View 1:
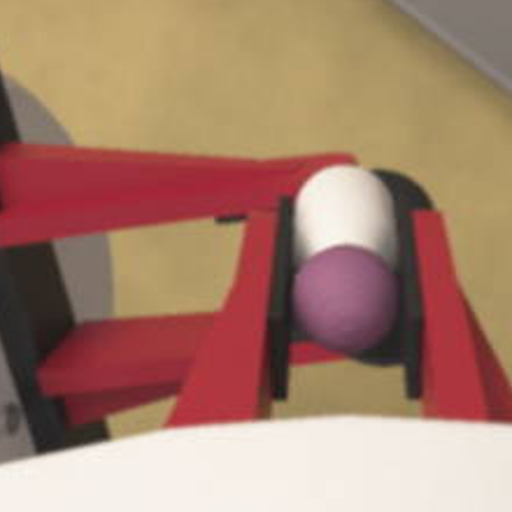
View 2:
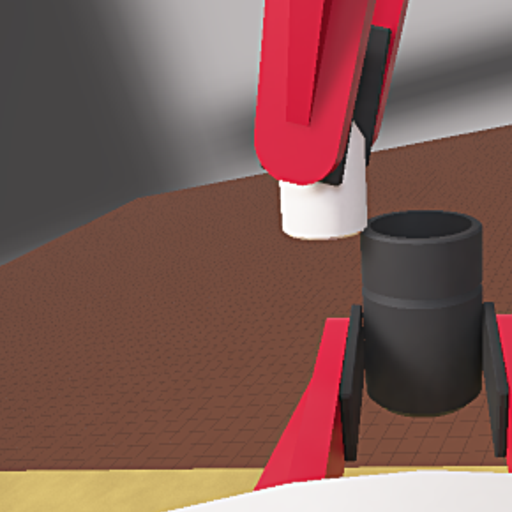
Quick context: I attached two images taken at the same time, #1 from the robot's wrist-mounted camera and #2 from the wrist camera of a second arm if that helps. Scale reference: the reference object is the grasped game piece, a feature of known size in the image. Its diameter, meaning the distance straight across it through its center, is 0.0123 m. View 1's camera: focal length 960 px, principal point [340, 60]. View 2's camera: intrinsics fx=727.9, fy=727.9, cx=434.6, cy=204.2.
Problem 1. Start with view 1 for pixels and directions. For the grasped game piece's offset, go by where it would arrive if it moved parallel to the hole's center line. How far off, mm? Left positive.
4.6 mm
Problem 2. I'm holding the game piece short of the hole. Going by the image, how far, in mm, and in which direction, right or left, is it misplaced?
4.6 mm, left
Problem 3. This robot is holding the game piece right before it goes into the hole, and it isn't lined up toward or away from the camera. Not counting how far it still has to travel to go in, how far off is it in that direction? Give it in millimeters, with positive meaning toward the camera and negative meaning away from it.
+13.5 mm
